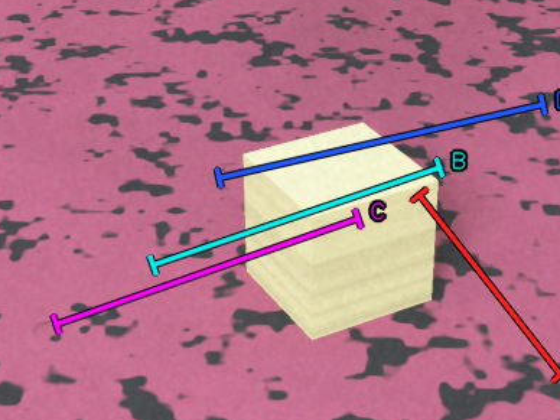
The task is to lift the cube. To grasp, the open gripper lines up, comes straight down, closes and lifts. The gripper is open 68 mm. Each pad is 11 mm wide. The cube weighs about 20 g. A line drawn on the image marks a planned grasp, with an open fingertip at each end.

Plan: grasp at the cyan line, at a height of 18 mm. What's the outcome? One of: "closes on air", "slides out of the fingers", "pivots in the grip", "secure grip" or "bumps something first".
secure grip
